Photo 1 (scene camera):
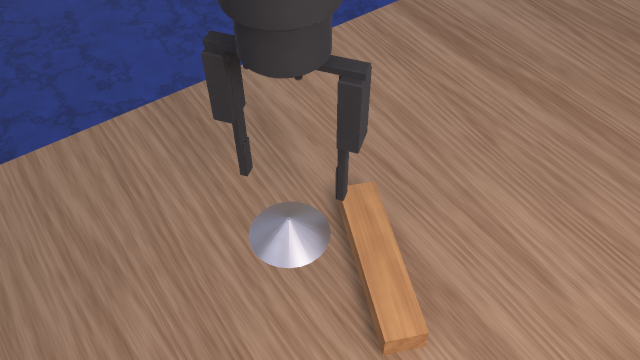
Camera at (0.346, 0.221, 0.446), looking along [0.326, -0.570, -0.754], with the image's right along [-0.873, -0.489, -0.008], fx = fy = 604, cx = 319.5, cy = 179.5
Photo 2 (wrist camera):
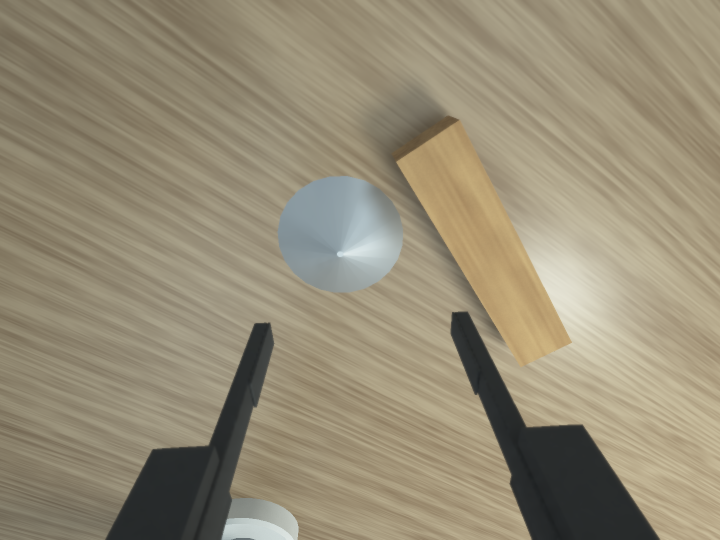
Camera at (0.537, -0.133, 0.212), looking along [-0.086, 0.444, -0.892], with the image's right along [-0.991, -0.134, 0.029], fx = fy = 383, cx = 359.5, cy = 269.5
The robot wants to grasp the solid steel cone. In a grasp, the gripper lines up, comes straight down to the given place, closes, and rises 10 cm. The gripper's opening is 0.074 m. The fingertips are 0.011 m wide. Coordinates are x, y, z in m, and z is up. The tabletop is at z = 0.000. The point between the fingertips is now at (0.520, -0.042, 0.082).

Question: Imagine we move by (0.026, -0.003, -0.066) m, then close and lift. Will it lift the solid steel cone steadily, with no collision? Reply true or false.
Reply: false

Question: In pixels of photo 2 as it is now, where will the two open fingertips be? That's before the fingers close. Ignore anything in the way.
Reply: (245, 253) and (378, 246)

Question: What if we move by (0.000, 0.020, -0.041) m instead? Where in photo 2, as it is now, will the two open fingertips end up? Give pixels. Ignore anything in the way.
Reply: (284, 317) and (423, 309)

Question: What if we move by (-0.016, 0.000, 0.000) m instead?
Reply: (311, 336) and (488, 326)

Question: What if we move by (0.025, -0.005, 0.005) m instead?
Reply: (206, 324) and (396, 314)

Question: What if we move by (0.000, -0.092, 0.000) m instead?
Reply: (282, 88) and (522, 75)

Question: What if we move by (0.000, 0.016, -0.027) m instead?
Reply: (281, 325) and (430, 317)

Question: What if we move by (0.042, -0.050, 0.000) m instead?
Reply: (153, 205) and (366, 193)

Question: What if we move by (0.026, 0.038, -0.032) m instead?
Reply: (232, 350) and (372, 342)

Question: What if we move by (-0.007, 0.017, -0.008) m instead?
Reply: (289, 354) and (452, 345)
